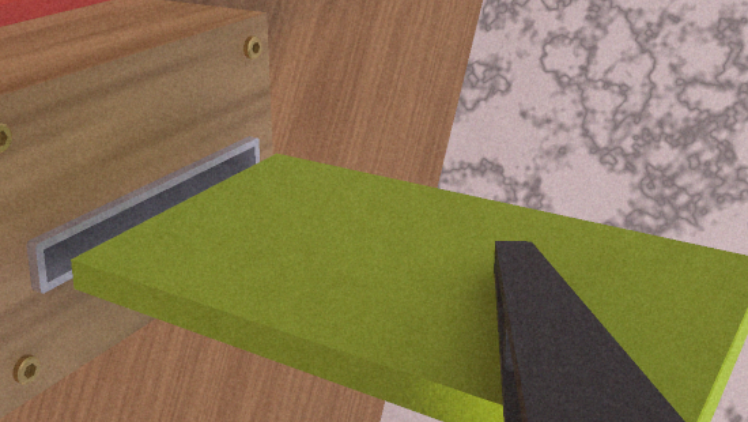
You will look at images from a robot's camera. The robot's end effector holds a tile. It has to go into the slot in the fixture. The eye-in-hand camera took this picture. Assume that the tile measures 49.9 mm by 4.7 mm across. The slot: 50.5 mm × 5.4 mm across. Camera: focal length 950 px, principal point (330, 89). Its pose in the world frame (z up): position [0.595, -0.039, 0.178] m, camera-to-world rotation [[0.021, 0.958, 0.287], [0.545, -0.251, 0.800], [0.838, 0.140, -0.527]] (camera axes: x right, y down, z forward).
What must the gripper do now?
It's lined up and straight, so push it straight in.
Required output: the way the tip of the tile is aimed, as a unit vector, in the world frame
[0.00, 0.00, -1.00]
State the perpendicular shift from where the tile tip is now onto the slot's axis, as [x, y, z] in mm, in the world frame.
[0.0, 0.0, 0.0]
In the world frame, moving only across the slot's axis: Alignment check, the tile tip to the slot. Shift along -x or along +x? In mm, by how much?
0.0 mm
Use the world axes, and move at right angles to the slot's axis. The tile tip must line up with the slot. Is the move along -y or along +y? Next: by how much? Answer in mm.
0.0 mm
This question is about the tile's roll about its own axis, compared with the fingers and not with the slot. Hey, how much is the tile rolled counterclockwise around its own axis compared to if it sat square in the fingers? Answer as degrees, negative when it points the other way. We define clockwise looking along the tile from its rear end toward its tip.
0
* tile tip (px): (186, 212)
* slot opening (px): (163, 206)
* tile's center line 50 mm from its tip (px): (463, 288)
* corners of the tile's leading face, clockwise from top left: (69, 259), (275, 153), (276, 176), (73, 288)
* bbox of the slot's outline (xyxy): [43, 146, 256, 282]
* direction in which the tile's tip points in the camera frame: [-0.84, -0.14, 0.53]
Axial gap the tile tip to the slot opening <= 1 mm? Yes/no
no
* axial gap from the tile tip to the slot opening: 5.1 mm
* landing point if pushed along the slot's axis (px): (163, 206)
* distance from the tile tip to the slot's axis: 0.0 mm
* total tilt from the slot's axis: 0°
